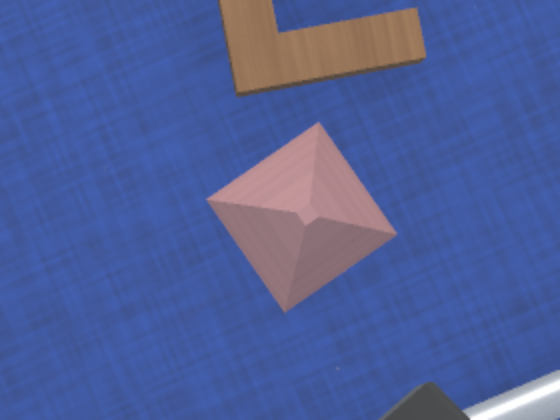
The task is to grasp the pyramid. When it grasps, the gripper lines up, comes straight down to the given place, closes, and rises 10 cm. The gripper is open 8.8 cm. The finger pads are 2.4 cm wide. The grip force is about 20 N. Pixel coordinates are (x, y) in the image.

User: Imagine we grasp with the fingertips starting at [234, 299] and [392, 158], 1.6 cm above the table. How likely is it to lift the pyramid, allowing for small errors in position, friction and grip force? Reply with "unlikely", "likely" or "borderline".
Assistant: unlikely
